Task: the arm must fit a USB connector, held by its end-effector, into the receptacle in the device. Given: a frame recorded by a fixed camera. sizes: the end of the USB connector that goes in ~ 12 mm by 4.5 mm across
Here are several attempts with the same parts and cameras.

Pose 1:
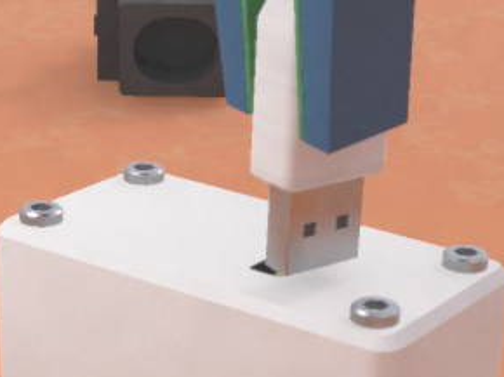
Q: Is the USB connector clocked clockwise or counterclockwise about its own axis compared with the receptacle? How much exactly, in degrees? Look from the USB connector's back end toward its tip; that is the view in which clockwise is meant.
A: clockwise, 18°
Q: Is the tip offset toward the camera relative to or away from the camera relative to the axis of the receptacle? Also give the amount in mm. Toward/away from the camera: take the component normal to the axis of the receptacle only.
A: toward, 6 mm
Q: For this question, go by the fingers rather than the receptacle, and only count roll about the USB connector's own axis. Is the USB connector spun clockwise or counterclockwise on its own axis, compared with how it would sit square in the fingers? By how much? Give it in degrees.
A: 0°
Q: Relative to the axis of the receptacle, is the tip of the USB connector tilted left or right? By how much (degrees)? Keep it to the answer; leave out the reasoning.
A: 0°
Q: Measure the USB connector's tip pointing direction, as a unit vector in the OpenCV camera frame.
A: [-0.03, 0.88, 0.47]

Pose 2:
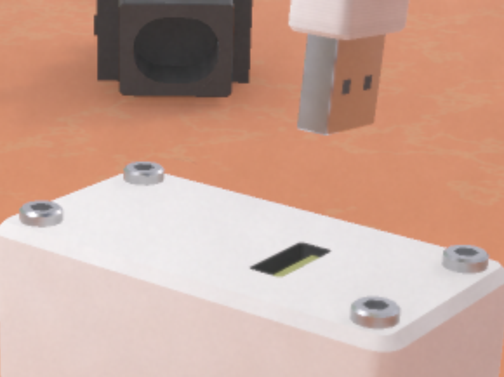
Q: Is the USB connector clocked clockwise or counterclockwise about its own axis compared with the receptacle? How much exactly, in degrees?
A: counterclockwise, 1°
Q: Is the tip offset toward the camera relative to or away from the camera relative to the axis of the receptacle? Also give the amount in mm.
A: toward, 3 mm
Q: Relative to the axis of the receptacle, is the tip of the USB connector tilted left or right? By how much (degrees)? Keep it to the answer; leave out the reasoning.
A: left, 3°
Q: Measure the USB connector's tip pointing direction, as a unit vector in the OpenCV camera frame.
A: [-0.09, 0.92, 0.37]

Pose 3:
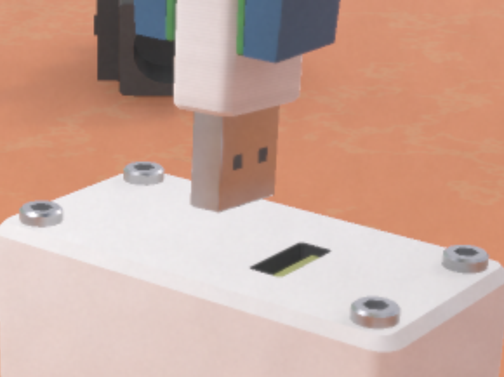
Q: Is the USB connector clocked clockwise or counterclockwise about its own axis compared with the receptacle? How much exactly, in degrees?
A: 0°
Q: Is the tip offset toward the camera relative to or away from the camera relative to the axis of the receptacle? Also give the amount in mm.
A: toward, 12 mm
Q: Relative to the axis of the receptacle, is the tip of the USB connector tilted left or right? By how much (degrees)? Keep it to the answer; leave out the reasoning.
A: 0°
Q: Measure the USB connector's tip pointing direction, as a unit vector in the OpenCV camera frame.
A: [-0.03, 0.93, 0.37]

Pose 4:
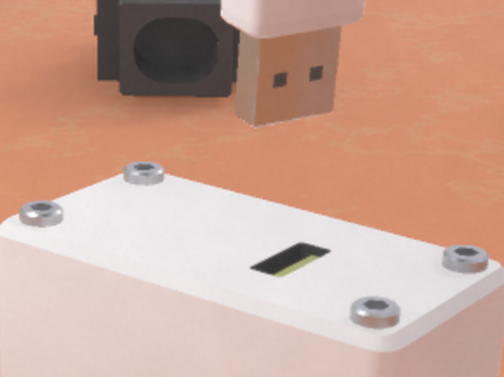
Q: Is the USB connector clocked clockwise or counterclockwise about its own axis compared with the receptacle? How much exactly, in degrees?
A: clockwise, 22°
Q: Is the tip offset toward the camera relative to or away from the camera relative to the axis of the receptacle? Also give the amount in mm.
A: toward, 6 mm
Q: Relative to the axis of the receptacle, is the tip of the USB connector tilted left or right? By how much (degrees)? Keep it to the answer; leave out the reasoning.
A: left, 2°
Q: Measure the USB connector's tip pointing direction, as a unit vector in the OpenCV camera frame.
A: [-0.05, 0.84, 0.54]

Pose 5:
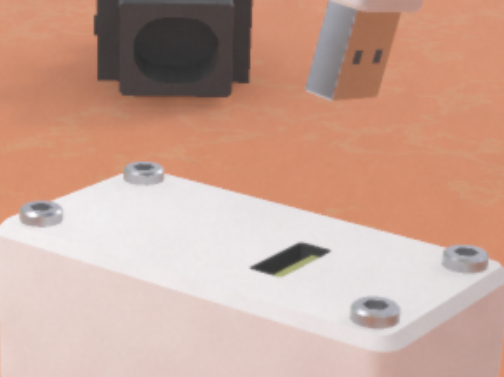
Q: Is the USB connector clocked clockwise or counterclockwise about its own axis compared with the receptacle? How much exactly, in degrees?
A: 0°
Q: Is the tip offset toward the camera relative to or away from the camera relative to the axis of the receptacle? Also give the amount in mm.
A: away, 7 mm
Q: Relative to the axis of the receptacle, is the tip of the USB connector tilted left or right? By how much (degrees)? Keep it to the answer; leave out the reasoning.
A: left, 12°
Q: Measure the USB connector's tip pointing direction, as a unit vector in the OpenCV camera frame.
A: [-0.23, 0.89, 0.38]

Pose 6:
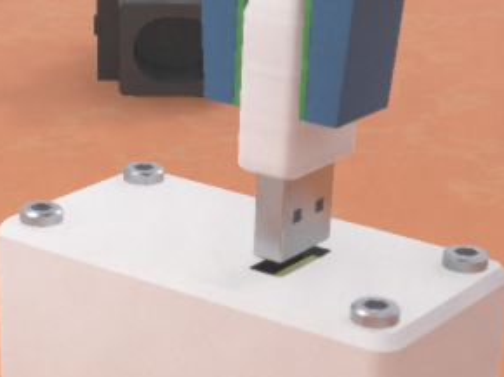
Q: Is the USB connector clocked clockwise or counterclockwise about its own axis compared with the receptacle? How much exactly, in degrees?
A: 0°
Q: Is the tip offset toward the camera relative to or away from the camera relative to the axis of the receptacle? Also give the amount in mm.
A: 0 mm
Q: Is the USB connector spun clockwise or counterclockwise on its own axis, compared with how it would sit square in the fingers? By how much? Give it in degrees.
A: 0°
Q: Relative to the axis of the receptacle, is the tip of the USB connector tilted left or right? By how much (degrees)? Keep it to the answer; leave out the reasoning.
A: 0°
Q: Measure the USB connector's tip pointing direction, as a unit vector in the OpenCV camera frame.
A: [-0.02, 0.89, 0.45]

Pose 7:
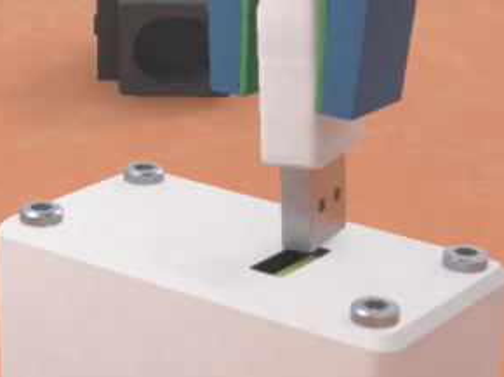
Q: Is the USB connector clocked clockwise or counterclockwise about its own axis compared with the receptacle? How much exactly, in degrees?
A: counterclockwise, 9°
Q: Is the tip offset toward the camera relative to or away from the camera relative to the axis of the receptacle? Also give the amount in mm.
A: away, 6 mm
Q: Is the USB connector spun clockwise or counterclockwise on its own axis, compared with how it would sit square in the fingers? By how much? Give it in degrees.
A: counterclockwise, 9°
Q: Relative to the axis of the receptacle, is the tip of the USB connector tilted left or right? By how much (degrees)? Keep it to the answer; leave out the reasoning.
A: right, 4°
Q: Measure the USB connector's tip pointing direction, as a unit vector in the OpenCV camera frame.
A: [0.05, 0.91, 0.41]
